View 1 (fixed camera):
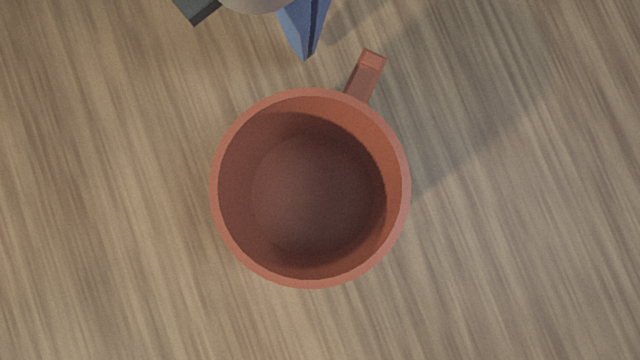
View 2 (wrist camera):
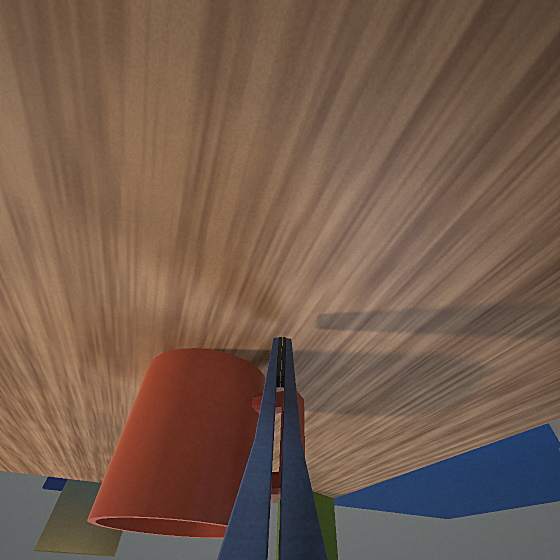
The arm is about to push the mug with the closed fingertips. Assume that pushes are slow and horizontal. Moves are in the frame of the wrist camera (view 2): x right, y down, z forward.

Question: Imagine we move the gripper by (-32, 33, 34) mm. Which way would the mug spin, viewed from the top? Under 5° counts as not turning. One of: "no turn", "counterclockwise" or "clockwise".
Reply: no turn

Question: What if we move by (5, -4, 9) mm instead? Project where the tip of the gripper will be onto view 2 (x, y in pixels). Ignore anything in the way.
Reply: (290, 332)

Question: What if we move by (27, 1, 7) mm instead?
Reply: (335, 342)
